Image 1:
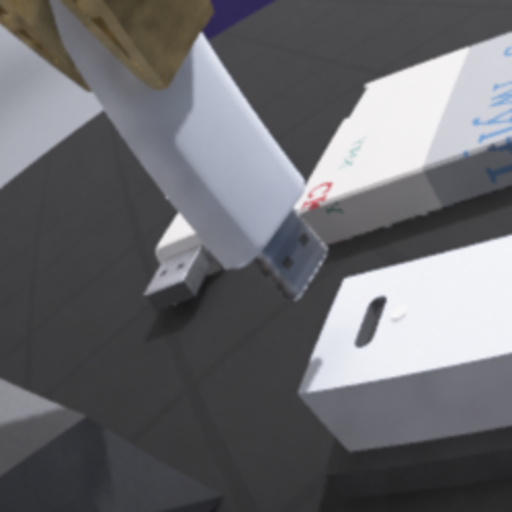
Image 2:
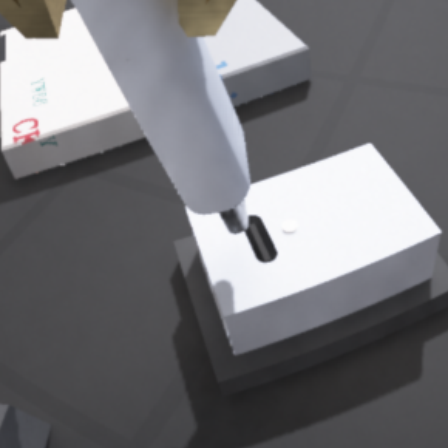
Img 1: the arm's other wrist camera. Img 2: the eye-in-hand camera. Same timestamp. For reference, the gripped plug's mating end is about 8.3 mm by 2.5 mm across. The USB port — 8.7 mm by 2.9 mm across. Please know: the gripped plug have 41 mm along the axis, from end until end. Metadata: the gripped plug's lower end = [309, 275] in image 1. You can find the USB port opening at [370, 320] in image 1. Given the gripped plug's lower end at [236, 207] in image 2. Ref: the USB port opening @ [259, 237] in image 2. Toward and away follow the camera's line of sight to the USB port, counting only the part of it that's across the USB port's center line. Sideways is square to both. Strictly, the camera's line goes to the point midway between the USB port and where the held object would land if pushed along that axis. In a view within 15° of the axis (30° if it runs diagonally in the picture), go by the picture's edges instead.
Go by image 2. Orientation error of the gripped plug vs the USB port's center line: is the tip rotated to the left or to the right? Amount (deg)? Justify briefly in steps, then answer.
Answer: Tip at [236, 207]
20 mm back along its center line: [172, 76]
If it were straight, that would be at [208, 62]
The difference has a component of 37.5 px to the left
At about 10.7 px/mm, that's 37.5 / 10.7 = 3.5 mm
Its upper end leans asin(3.5 / 20) = 10° that way, so its tip points to the right
Final answer: Right, 10°
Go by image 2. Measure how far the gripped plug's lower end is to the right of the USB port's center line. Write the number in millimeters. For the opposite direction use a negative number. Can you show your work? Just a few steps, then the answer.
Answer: Tip at [236, 207], USB port at [259, 237]
Gap along the axis ≈ 8.8 mm
Pushed straight in, it lands at [244, 253]
Its miss has a component of 16.6 px to the left
Scale that way ≈ 7.9 px/mm
Offset = 16.6 / 7.9 = 2.1 mm
Final answer: -2.1
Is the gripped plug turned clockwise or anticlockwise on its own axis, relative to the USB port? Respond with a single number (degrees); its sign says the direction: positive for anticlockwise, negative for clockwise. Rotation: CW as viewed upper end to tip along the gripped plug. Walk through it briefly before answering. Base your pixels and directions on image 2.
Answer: Across its tip, its midline runs from [225, 209] to [246, 204]
Matched to the USB port, that would run from [226, 211] to [245, 202]
So it's rolled about 13° clockwise
Final answer: -13
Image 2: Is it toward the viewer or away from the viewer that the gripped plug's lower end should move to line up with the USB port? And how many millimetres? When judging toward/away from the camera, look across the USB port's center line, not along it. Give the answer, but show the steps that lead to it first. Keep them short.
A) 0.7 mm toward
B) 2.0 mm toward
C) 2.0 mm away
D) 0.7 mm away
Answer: Image 2: tip at [236, 207], USB port at [259, 237]
Image 1: tip at [309, 275], USB port at [370, 320]
Let g be the gap along the axis, d the offset away from image 2's camera, and s the offset to the right in image 2
s ≈ -2.1 mm
In image 2 it looks 4.0 mm out along the axis: 0.64 g + 0.77 d + 0.02 s = 4.0
In image 1 it looks -2.9 mm across the axis (right is positive): 0.77 d + 0.64 s = -2.9
Solving: g = 8.7 mm, d = -2.0 mm
Final answer: C
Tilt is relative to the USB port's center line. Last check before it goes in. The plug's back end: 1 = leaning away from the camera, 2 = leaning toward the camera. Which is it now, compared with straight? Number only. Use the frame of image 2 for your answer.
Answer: 2
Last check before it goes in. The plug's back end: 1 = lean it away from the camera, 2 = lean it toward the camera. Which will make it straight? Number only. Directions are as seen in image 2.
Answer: 1
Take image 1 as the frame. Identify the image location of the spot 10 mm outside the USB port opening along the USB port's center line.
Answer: [325, 252]
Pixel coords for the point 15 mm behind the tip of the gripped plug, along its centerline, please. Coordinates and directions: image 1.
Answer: [220, 167]
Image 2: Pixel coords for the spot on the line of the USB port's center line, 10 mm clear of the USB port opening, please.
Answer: [250, 184]
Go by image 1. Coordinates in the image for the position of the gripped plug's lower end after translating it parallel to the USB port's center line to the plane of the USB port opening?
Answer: [350, 334]
